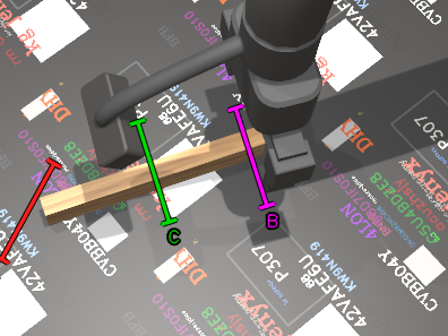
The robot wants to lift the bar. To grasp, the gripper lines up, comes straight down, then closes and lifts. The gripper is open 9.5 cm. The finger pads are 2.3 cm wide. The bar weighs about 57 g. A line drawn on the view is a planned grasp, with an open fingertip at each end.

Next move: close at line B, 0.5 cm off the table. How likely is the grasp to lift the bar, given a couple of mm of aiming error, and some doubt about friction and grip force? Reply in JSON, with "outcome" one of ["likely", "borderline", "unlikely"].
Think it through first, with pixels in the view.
Open fingertips: [235, 108] and [266, 205]
Way in: clear.
The fingers overlap it by 2.3 cm from their tips.
Width at the pads: 1.6 cm
Once gripped, the pads press on it head-on.
Weight: about 57 g
Center of mass: [153, 176], 9.0 cm horizontally from the middle of where it's gripped
The pads can hold that.
Answer: {"outcome": "likely"}
